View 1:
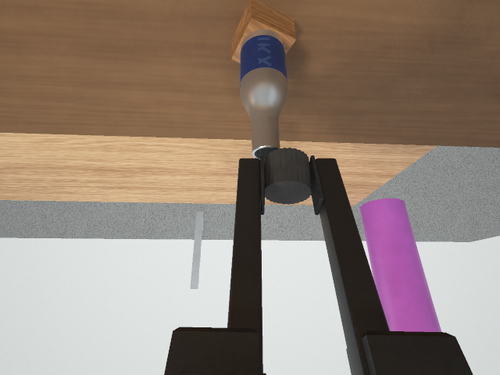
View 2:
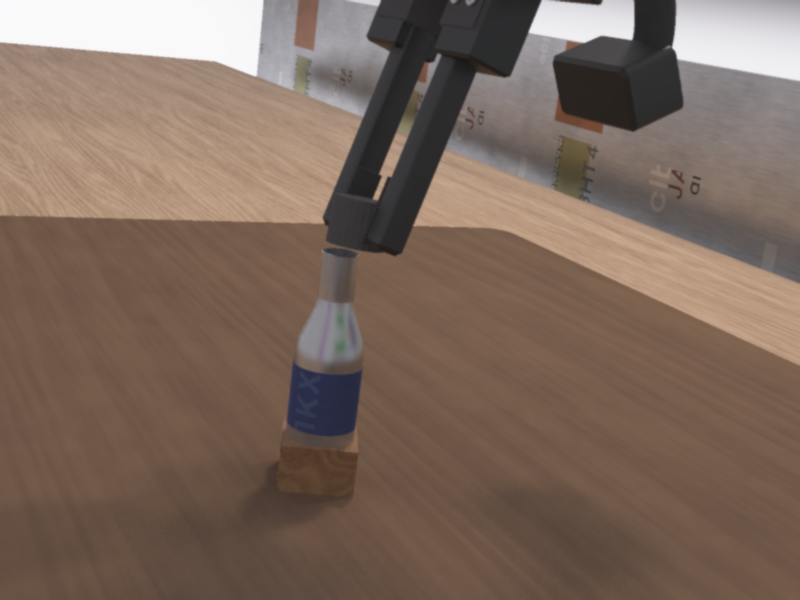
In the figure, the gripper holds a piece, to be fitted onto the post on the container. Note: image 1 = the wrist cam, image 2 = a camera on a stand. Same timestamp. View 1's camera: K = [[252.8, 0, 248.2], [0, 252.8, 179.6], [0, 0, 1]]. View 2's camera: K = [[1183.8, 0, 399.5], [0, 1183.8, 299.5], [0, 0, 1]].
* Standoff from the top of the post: 4 mm
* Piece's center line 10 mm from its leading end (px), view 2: [361, 213]
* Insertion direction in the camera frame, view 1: [0.00, -0.91, 0.41]
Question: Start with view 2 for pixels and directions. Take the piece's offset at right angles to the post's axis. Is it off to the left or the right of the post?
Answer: right
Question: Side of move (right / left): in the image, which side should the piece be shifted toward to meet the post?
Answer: Left
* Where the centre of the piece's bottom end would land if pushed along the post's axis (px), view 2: [353, 258]
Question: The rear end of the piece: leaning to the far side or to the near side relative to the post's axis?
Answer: Far side
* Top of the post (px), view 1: [266, 153]
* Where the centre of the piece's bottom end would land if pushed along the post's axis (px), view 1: [285, 153]
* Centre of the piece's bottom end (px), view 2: [354, 246]
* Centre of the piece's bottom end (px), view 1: [286, 161]
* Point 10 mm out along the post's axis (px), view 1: [266, 176]
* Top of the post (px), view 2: [340, 252]
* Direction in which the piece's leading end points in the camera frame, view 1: [0.05, -0.85, 0.52]
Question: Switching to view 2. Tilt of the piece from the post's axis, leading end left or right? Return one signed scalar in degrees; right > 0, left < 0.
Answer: -5
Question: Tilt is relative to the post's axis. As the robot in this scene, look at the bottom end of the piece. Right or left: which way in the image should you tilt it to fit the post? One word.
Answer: right
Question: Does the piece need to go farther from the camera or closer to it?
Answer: Farther from the camera, by 7 mm.
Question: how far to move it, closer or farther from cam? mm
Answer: farther, 7 mm
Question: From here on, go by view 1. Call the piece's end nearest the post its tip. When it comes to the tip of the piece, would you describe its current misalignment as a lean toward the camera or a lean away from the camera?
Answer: Away
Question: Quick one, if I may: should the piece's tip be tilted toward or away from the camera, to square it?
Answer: Toward
